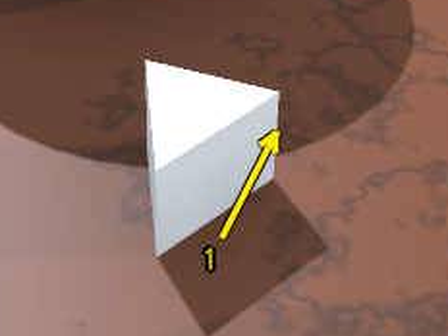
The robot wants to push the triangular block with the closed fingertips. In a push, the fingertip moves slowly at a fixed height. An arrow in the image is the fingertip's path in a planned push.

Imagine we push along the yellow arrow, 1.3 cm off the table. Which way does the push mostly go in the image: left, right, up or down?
up

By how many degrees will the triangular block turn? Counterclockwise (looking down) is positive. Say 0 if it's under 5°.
20
